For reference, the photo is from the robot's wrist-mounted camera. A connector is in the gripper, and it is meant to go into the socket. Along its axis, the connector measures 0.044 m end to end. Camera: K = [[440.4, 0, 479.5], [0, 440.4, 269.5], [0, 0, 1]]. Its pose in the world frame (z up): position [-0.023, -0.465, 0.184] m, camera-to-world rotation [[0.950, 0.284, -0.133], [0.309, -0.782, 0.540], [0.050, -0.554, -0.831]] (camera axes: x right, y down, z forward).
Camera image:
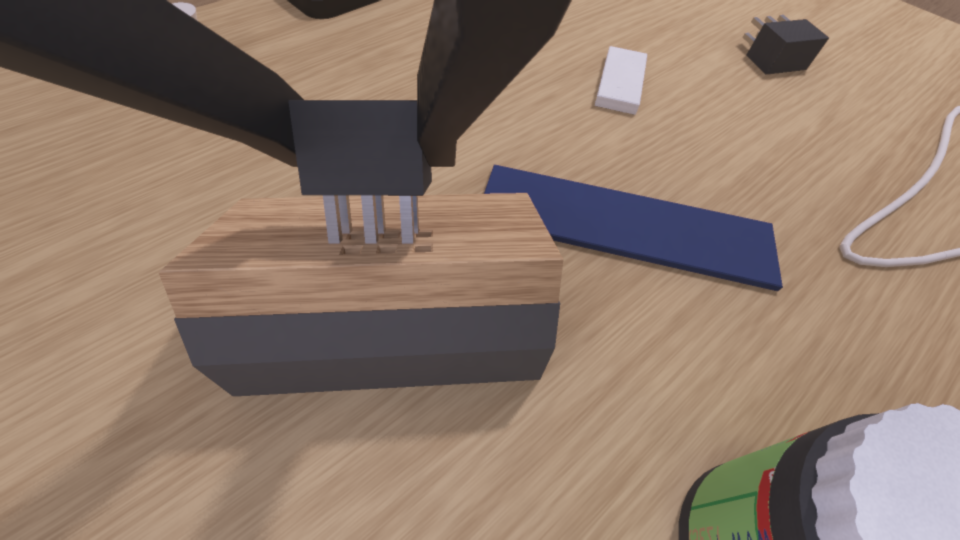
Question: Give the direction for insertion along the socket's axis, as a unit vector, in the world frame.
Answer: [0.17, -0.43, -0.89]
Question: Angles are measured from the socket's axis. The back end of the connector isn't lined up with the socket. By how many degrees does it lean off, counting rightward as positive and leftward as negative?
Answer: +2°
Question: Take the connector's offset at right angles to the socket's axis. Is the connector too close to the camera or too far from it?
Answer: Too close
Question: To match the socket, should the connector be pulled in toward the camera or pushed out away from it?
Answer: Pushed out
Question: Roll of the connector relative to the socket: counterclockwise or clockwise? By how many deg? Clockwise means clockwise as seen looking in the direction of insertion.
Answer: clockwise, 5°
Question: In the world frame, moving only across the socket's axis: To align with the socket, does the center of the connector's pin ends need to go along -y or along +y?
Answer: +y
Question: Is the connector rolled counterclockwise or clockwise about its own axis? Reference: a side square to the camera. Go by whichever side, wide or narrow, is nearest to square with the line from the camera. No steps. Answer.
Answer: clockwise
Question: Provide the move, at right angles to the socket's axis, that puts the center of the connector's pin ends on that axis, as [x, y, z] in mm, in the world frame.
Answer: [2.4, 3.9, -1.4]
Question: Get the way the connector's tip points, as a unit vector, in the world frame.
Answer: [0.22, -0.55, -0.81]
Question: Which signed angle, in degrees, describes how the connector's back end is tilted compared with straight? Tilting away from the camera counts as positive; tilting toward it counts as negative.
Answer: +8°
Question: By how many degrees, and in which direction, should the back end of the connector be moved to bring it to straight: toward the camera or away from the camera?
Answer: 8°, toward the camera
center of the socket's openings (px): (388, 241)
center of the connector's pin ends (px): (376, 236)
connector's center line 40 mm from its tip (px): (365, 112)
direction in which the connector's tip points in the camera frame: [0.00, 0.94, 0.35]
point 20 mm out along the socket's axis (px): (383, 186)
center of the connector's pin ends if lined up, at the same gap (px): (388, 232)
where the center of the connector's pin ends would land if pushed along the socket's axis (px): (377, 245)
